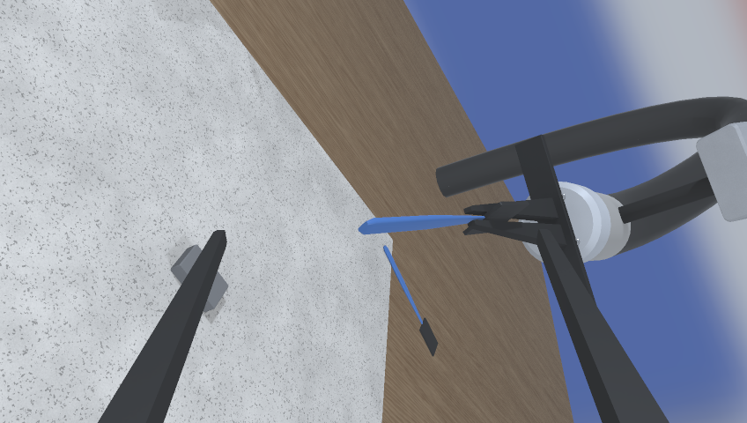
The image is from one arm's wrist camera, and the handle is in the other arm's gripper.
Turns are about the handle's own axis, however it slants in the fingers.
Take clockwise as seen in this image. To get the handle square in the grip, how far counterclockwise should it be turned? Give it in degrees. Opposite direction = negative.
-18

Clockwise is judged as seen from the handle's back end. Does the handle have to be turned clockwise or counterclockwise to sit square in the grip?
counterclockwise

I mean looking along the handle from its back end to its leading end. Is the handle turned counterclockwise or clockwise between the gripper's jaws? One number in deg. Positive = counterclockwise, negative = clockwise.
-18
